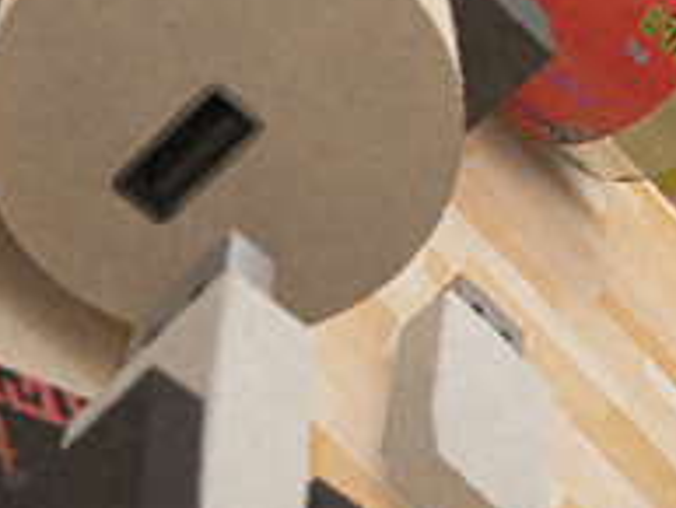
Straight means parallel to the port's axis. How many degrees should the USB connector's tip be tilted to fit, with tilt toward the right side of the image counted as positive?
-2°

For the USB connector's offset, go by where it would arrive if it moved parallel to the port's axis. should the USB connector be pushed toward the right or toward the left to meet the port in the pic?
toward the left

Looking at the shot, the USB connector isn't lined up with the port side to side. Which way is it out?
Right

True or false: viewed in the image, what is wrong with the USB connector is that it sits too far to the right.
True

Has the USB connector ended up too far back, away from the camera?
Yes

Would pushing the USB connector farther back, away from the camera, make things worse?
Yes

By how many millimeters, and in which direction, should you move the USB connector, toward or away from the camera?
1.9 mm toward the camera
